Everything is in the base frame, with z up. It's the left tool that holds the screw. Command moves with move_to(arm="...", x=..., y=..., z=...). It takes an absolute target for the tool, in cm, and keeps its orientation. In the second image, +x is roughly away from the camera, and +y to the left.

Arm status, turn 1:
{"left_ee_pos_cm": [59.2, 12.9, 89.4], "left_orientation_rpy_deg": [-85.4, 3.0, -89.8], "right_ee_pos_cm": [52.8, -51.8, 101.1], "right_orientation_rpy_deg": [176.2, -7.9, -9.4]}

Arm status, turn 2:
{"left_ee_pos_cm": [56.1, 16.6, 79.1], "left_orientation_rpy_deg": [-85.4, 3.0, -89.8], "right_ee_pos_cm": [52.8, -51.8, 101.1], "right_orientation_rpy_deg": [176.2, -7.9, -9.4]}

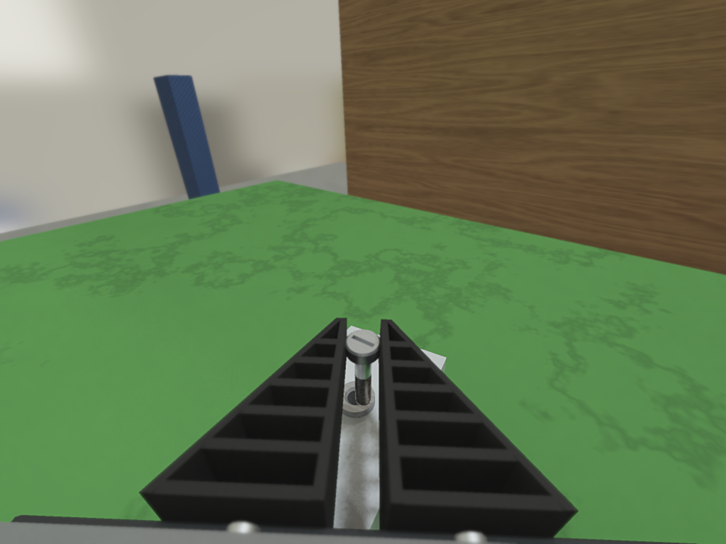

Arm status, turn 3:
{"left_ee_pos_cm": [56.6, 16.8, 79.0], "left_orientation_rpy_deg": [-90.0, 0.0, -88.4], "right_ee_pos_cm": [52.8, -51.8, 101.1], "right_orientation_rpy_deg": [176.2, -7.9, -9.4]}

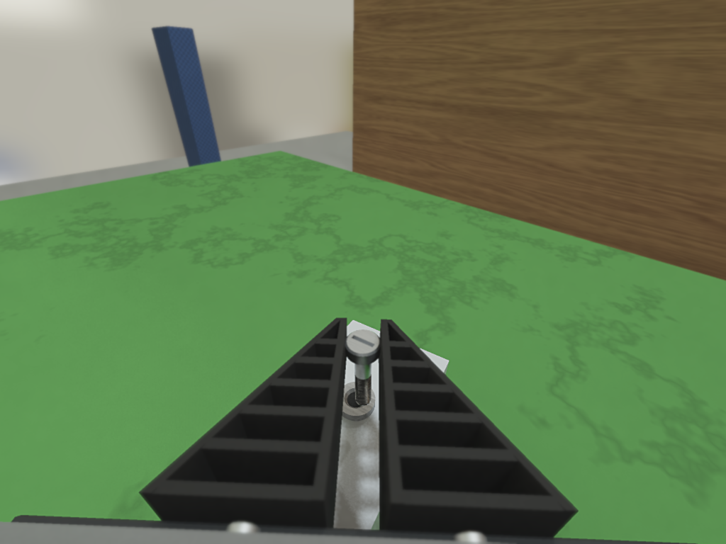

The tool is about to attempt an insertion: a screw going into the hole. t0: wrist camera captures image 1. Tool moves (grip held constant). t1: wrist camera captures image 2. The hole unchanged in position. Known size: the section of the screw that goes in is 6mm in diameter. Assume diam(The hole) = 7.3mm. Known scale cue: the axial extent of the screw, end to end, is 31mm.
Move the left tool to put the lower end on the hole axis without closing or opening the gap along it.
move_to(arm="left", x=57.2, y=17.1, z=79.0)

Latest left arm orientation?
[-90.0, 0.0, -88.4]

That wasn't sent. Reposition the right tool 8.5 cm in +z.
move_to(arm="right", x=52.8, y=-51.8, z=109.6)
